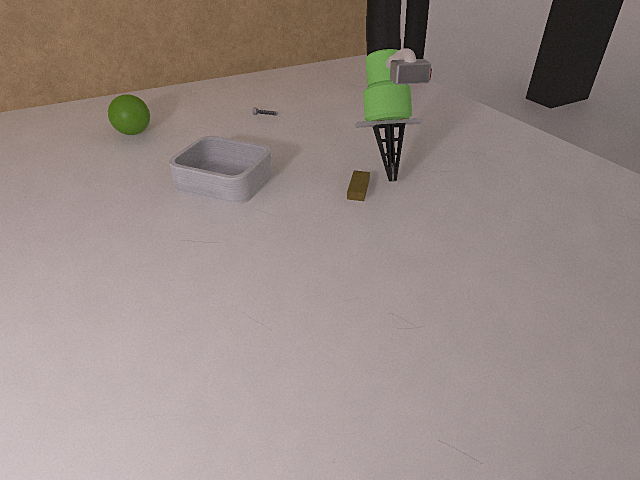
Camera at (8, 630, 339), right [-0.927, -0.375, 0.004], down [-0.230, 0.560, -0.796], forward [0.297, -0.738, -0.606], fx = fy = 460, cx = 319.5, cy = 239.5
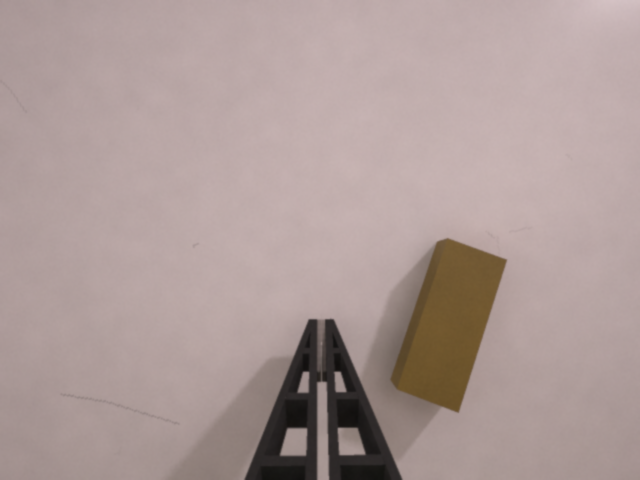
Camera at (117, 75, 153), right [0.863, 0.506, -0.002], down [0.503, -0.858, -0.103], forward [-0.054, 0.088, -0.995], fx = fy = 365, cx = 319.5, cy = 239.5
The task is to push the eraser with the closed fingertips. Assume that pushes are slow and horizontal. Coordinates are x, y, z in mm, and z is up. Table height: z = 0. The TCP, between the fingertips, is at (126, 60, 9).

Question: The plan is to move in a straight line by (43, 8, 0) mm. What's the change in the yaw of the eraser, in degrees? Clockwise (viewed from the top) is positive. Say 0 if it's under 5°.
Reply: -25

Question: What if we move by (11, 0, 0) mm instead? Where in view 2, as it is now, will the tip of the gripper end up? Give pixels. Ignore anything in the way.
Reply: (345, 338)
